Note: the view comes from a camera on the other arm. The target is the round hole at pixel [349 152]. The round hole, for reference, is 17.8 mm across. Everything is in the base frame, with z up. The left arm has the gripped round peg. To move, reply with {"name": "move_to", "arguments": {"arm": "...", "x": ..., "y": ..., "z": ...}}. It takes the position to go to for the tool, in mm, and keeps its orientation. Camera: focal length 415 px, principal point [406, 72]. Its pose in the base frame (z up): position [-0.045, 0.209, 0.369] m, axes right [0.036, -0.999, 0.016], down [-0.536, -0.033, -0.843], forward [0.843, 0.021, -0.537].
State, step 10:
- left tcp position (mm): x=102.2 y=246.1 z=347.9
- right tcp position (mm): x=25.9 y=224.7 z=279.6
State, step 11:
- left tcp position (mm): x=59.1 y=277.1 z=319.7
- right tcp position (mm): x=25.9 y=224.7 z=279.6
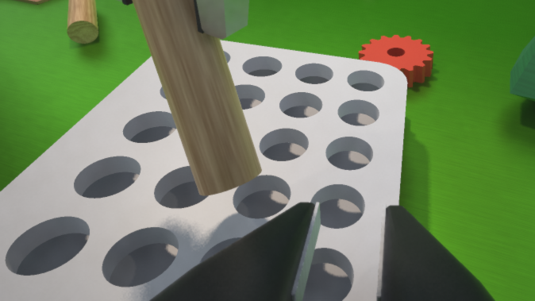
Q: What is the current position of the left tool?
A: x=59.1 y=277.1 z=319.7
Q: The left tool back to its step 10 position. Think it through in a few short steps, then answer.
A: Now at x=59.1 y=277.1 z=319.7
Move by x=43.1 y=-31.0 z=28.2
x: 59.1 + 43.1 = 102.2
y: 277.1 - 31.0 = 246.1
z: 319.7 + 28.2 = 347.9
Answer: {"name": "move_to", "arguments": {"arm": "left", "x": 102.2, "y": 246.1, "z": 347.9}}
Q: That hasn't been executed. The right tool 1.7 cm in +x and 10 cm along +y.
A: {"name": "move_to", "arguments": {"arm": "right", "x": 42.9, "y": 324.7, "z": 279.6}}
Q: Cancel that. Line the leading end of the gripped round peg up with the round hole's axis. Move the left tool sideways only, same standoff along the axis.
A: {"name": "move_to", "arguments": {"arm": "left", "x": 91.3, "y": 246.9, "z": 316.0}}
